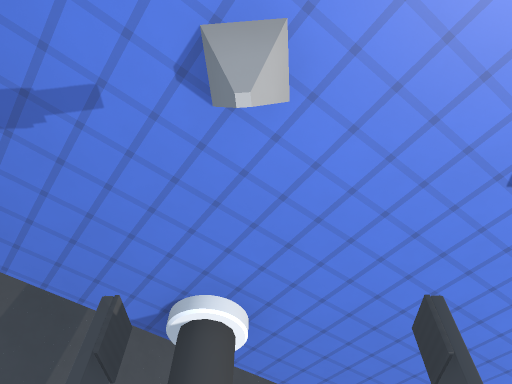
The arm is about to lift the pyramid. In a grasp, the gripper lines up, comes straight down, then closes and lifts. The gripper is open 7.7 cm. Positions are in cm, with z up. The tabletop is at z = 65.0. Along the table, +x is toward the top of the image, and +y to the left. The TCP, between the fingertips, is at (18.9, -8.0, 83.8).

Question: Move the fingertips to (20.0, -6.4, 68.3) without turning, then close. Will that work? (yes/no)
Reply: yes
